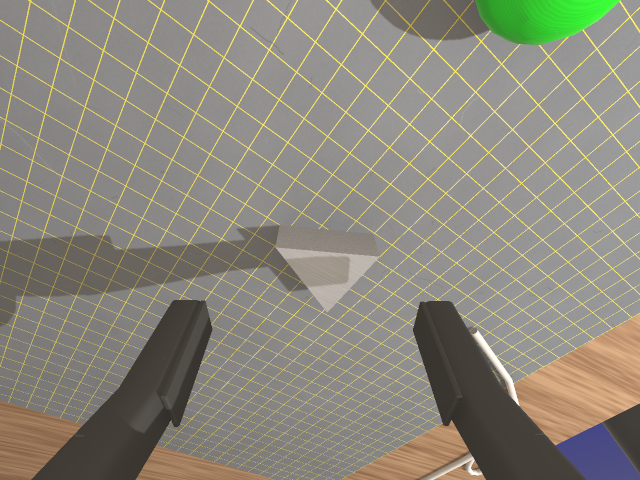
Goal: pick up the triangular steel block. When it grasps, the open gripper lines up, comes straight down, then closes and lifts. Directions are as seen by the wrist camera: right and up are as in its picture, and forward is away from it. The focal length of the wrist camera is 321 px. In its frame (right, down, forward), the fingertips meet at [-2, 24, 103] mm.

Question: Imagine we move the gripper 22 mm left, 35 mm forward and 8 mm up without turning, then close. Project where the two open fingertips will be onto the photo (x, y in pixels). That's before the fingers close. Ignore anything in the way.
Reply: [185, 277] and [339, 278]

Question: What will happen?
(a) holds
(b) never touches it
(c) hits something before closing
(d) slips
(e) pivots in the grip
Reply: c

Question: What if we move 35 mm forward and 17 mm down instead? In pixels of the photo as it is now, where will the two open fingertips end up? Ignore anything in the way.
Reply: [237, 336] and [391, 336]
